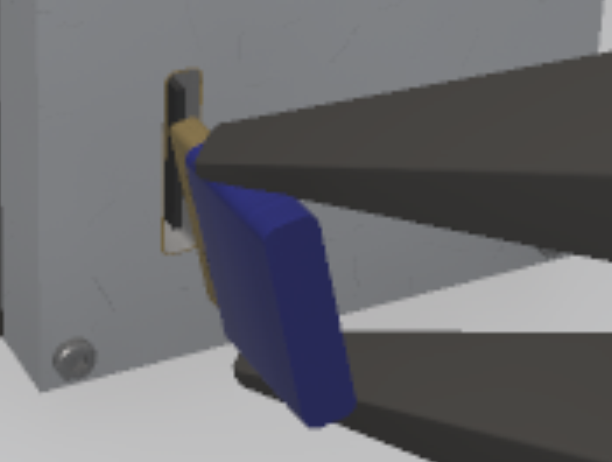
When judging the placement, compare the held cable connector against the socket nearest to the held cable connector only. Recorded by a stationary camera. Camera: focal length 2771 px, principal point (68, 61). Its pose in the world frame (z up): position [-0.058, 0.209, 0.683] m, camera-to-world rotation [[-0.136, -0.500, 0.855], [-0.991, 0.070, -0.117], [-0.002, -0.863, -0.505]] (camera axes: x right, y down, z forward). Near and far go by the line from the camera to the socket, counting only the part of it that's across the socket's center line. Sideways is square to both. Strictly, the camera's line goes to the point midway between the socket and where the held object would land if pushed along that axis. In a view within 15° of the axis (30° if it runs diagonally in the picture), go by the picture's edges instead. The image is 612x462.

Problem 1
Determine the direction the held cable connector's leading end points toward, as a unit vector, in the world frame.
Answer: [0.97, 0.23, -0.10]
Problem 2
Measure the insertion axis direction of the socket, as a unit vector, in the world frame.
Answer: [0.97, 0.26, 0.00]
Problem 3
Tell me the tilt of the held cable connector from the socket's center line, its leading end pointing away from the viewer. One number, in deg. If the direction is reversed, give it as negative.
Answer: 6
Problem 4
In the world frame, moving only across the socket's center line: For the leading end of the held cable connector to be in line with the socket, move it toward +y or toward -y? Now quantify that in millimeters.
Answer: -y, 2 mm
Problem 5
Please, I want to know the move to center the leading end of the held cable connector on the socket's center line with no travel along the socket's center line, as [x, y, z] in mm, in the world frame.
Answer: [0.6, -2.1, 0.5]
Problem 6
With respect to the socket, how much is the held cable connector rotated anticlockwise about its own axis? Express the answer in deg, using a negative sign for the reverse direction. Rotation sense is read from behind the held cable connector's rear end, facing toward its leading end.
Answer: 11
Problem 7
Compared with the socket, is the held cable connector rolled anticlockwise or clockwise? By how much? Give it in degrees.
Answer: Anticlockwise, 11 deg
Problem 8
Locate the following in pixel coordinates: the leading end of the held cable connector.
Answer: (202, 209)
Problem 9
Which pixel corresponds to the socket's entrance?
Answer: (181, 163)
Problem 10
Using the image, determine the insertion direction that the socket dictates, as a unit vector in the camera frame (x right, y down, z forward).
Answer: [-0.39, -0.46, 0.79]
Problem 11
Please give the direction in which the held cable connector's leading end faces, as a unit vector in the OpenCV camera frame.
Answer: [-0.36, -0.38, 0.85]
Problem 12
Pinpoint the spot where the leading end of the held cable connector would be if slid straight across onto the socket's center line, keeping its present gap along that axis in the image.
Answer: (216, 203)
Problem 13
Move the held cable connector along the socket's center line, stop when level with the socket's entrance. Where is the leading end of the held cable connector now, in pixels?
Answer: (168, 168)
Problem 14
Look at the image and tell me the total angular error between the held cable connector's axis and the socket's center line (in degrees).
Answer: 6 deg
